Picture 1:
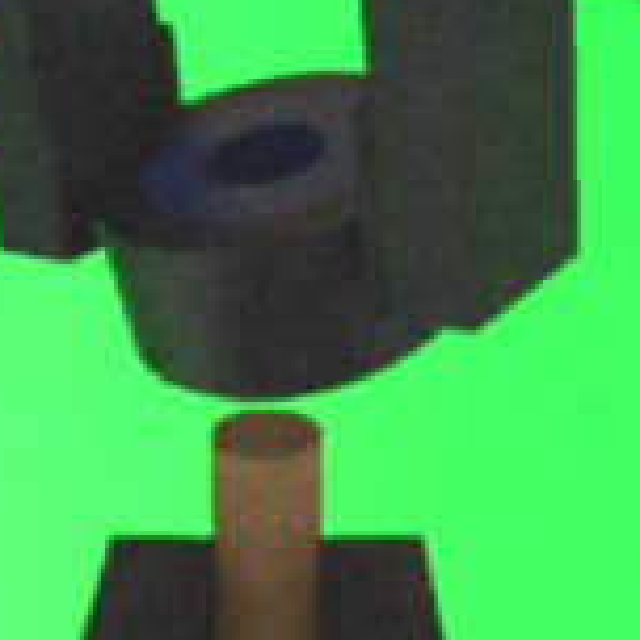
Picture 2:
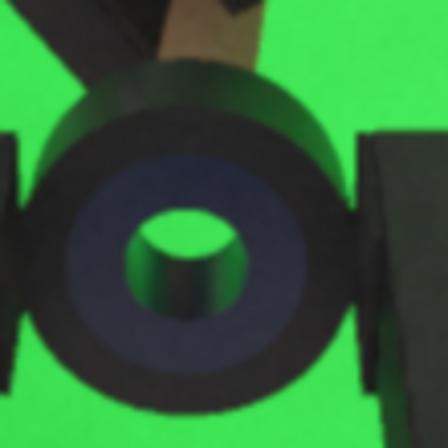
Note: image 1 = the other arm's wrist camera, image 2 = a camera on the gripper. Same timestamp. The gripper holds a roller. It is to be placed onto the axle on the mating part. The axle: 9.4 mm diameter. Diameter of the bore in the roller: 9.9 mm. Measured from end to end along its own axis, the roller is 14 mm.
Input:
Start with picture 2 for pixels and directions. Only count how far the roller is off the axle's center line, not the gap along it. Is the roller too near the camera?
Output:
No

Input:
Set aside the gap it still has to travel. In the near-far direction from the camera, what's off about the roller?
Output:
It's too far from the camera.

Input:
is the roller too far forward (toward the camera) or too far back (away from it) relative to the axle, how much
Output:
too far back, 5.1 mm

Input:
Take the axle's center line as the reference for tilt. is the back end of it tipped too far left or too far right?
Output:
right

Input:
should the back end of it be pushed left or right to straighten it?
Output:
left

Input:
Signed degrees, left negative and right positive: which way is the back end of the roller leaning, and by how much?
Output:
+3°

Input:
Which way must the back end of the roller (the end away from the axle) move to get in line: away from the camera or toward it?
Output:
Away from the camera

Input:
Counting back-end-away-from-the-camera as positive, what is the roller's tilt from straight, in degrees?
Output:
-14 degrees

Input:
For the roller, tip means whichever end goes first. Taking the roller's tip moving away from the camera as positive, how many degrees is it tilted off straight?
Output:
14°
